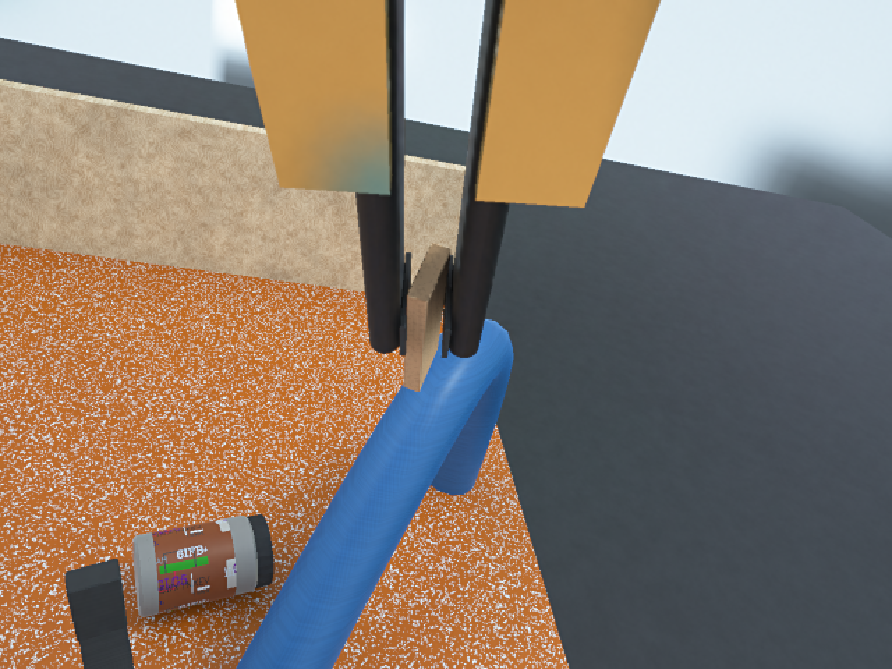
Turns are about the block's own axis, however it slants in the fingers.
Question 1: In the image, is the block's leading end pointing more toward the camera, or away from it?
Away

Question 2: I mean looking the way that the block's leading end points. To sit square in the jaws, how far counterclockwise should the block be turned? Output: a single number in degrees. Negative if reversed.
18.1
